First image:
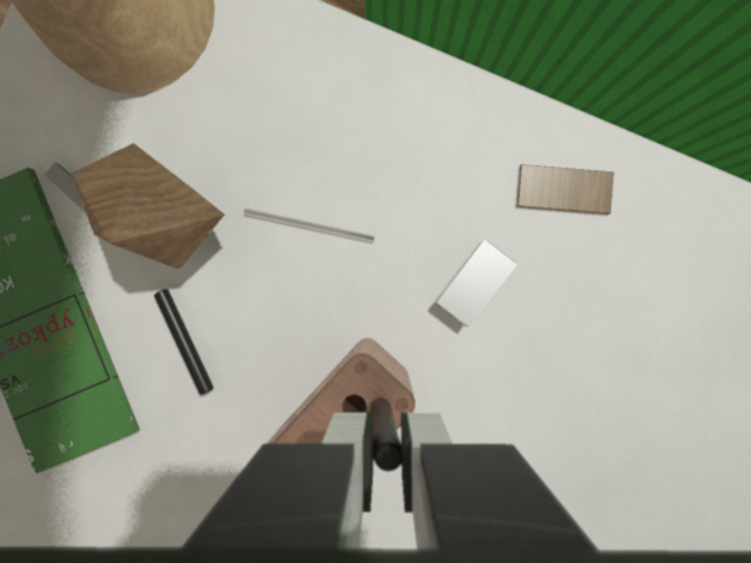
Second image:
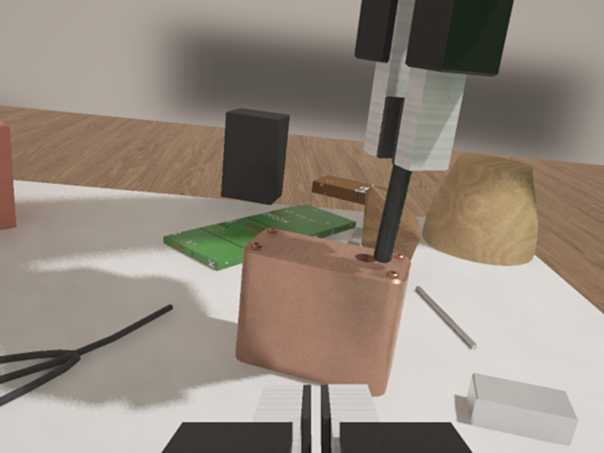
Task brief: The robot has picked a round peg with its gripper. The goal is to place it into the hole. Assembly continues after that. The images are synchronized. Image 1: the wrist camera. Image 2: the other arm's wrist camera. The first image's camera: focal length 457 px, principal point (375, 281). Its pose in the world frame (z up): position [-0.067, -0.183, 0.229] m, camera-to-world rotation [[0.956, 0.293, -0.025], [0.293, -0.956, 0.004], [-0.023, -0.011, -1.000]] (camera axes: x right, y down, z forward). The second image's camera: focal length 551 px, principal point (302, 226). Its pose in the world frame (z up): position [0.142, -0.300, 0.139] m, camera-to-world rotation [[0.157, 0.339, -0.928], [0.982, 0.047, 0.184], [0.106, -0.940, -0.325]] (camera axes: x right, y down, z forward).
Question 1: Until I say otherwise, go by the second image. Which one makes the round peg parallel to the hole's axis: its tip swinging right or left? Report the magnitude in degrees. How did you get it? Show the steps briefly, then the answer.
Tip at (381, 260)
30 mm back along its center line: (397, 190)
If it were straight, that would be at (393, 188)
The difference has a component of 4.1 px right
At about 2.61 px/mm, that's 4.1 / 2.61 = 1.6 mm
Its tail end leans asin(1.6 / 30) = 3° that way, so its tip points left
So: right, 3°
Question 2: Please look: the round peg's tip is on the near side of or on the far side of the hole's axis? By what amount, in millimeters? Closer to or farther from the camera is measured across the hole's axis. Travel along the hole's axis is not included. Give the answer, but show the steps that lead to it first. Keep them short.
The second image: tip at (381, 260), hole at (365, 257)
The first image: tip at (380, 407), hole at (354, 406)
Let g be the gap along the axis, d the offset away from the second image's camera, and s the offset to the right in the second image
s ≈ 6.6 mm
In the second image it looks 0.2 mm out along the axis: 0.93 g + 0.36 d - 0.01 s = 0.2
In the first image it looks 9.5 mm across the axis (right is positive): -0.93 d + 0.37 s = 9.5
Solving: g = 3.2 mm, d = -7.6 mm
So: near side, 7.6 mm
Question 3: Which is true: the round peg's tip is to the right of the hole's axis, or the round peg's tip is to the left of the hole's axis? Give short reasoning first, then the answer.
Tip at (381, 260), hole at (365, 257)
Gap along the axis ≈ 3.2 mm
Pushed straight in, it lands at (380, 267)
Its miss has a component of 16.1 px right
Scale that way ≈ 2.43 px/mm
Offset = 16.1 / 2.43 = 6.6 mm
So: right
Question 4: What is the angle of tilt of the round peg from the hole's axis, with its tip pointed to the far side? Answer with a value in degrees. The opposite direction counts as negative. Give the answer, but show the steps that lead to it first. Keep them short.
If it were straight, the round peg would be seen about 69° from end-on
It's seen about 68° from end-on
Its tail end leans 69 - 68 = 1° to the near side, so its tip points to the far side
So: 1
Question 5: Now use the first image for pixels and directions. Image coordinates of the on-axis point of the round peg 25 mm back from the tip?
(383, 425)
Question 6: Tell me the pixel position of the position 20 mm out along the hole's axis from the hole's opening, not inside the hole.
(350, 422)
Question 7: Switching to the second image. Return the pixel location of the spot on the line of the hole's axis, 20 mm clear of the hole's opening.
(372, 213)
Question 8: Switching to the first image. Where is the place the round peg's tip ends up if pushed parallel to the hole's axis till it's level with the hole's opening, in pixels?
(380, 404)
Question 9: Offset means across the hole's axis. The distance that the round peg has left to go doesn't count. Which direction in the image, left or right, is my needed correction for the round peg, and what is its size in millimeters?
Left, 10.1 mm
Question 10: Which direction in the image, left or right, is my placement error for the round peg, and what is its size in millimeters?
Right, 10.1 mm
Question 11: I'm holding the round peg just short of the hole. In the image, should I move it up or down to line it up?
down
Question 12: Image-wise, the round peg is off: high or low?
High
